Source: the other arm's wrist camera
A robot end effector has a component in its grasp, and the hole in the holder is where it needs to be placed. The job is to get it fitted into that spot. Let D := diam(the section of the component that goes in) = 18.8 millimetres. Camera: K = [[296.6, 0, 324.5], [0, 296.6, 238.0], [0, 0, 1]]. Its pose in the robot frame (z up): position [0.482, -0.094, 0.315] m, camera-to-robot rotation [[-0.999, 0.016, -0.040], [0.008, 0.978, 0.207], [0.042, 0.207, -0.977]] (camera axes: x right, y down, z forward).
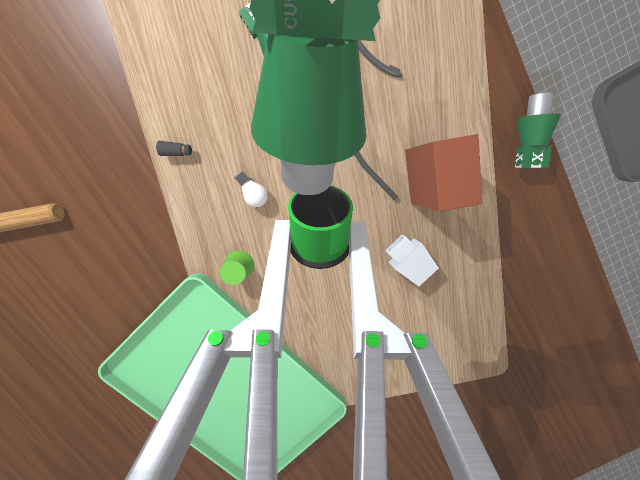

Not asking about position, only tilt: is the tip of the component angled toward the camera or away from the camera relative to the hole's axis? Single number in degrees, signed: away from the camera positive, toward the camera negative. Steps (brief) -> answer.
If it were straight, the component would be seen about 50° from end-on
It's seen about 49° from end-on
Its tail end leans 50 - 49 = 1° toward the camera, so its tip points away from the camera
=> 1

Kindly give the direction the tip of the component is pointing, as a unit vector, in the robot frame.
[0.06, 0.76, -0.64]

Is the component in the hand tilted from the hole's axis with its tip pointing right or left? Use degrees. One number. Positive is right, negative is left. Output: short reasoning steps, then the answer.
Tip at [307, 178]
50 mm back along its center line: [314, 13]
If it were straight, that would be at [301, 12]
The difference has a component of 13.1 px right
At about 4.26 px/mm, that's 13.1 / 4.26 = 3.1 mm
Its tail end leans asin(3.1 / 50) = 4° that way, so its tip points left
=> -4

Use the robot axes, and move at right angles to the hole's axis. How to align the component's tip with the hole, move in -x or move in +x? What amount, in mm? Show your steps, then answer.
Move right ≈ 4.9 mm, along [-1.00, 0.00, 0.01]
Move away from the camera ≈ -3.7 mm, along [-0.01, -0.64, -0.77]
x: 4.9 × -1.0 + -3.7 × -0.01 = -4.9 mm
=> 4.9 mm -x

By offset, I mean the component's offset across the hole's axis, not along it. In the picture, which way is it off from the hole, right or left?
left

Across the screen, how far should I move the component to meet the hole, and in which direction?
4.9 mm to the right

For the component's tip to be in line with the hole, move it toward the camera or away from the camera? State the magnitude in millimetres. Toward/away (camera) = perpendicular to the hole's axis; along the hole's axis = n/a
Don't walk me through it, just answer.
3.7 mm toward

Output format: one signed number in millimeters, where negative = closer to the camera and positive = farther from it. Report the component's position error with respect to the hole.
3.7

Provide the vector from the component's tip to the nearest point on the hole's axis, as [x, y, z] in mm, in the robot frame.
[-4.9, 2.4, 2.9]
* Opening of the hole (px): [320, 205]
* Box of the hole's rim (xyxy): [293, 186, 348, 226]
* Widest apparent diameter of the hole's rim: 55 px
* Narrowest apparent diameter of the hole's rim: 39 px
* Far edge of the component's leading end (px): [307, 162]
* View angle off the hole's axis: 45°
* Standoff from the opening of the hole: 10.2 mm
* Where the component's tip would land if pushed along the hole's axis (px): [307, 198]
